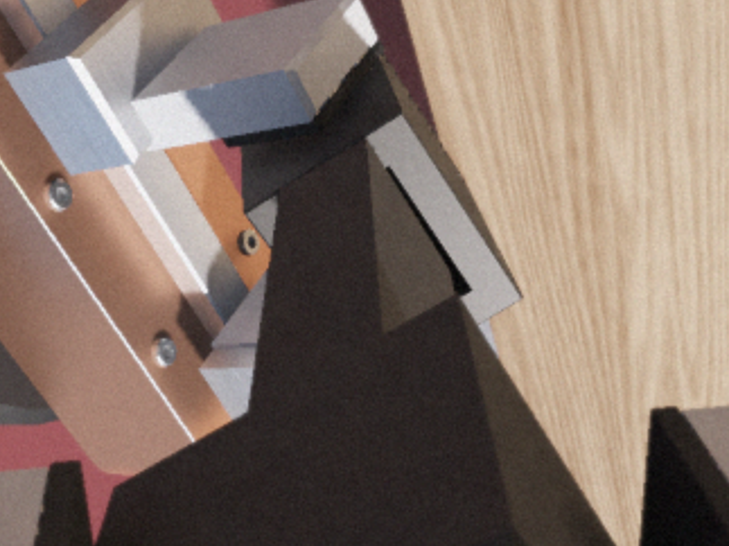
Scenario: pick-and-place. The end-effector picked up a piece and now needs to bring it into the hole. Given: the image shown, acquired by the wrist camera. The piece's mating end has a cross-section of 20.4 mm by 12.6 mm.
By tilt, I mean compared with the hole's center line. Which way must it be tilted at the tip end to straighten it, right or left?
left
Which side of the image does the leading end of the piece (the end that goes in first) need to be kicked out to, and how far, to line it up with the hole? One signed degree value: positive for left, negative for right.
4°
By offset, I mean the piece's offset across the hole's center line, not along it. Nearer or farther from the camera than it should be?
nearer
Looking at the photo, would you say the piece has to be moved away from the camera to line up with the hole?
Yes
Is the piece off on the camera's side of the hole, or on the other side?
the camera's side
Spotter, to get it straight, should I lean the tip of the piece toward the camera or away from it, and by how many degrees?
Toward the camera, 4°
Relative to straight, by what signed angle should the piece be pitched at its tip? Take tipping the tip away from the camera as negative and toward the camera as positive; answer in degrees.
+4°
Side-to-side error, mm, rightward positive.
-1.8 mm
